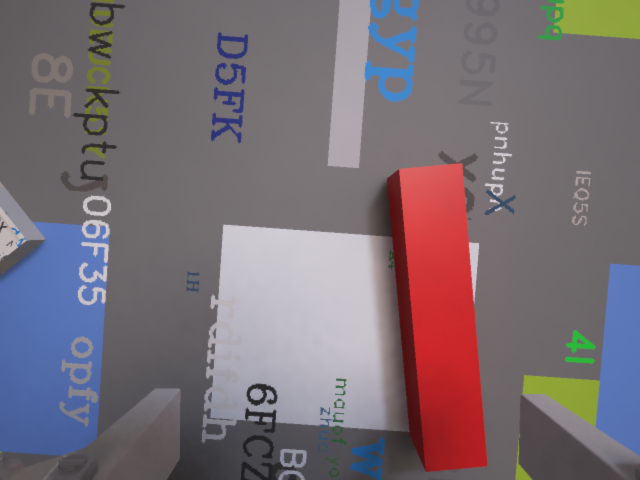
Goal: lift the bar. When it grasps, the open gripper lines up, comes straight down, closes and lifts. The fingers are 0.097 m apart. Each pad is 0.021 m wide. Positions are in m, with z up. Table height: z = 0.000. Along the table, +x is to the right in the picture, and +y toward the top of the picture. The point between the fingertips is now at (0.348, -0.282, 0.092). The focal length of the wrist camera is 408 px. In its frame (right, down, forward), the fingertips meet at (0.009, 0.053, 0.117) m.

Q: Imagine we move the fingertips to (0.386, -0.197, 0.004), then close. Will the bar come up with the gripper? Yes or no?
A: Yes

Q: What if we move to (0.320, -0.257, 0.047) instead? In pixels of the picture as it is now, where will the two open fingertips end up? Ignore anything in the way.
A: (147, 307) and (393, 311)
